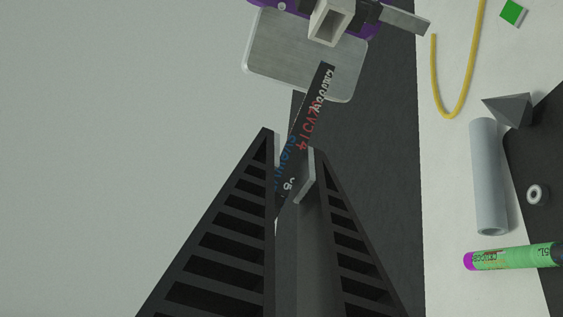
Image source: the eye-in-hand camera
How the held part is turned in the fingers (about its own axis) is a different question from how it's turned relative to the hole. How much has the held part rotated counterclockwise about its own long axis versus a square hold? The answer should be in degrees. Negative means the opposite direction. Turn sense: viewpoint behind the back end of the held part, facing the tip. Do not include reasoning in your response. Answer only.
9

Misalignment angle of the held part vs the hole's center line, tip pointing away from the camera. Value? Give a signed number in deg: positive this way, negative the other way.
13

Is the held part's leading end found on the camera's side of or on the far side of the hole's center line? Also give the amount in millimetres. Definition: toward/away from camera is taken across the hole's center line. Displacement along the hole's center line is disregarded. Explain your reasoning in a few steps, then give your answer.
Tip at x=322, y=77, hole at x=330, y=26
Gap along the axis ≈ 27.5 mm
Pushed straight in, it lands at x=326, y=33
Its miss has a component of 7.0 px away from the camera
Scale that way ≈ 1.72 px/mm
Offset = 7.0 / 1.72 = 4.1 mm
Answer: far side, 4.1 mm

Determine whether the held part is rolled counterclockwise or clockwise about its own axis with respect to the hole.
counterclockwise

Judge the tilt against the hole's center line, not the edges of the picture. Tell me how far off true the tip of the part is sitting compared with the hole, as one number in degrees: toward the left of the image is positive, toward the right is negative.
-9°

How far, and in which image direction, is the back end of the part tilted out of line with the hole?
9° to the left
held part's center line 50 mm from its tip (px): x=291, y=153
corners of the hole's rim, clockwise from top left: x=329, y=8, x=347, y=15, x=331, y=42, x=314, y=36
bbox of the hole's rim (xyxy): [314, 8, 347, 42]
